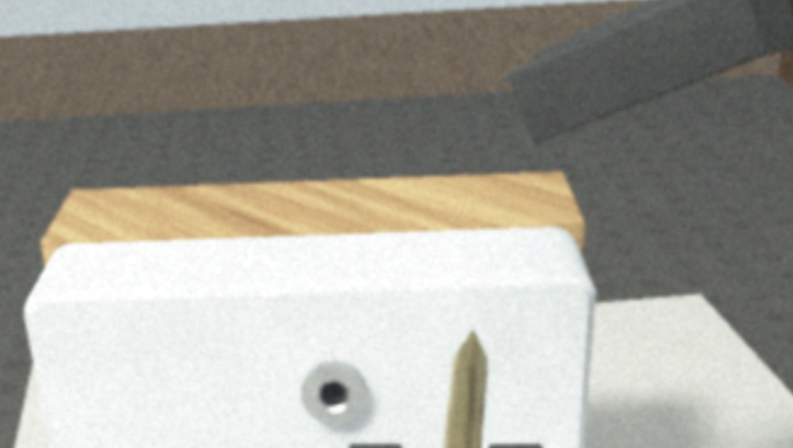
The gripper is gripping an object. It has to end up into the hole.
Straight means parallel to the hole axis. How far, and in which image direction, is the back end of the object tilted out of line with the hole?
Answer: 7° to the left

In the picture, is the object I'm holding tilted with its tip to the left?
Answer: No

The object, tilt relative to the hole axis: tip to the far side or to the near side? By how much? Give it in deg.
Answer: near side, 7°

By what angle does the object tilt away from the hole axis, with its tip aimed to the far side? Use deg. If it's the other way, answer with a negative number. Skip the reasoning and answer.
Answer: -7

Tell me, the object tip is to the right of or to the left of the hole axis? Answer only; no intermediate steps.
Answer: right

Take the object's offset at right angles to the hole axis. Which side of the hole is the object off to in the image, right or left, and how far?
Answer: Right, 25.4 mm

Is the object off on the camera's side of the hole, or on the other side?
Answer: the camera's side

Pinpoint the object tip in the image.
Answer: (473, 332)

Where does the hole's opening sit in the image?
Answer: (333, 396)

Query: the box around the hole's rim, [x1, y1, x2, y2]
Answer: [319, 382, 348, 408]

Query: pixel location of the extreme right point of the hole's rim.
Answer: (348, 395)

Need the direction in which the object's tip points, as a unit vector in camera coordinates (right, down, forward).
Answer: [0.14, -0.64, 0.76]

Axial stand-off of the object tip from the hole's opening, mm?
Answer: 41.3 mm

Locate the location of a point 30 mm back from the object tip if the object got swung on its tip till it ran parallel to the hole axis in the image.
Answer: (490, 424)

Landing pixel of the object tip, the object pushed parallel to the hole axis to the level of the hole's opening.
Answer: (456, 237)
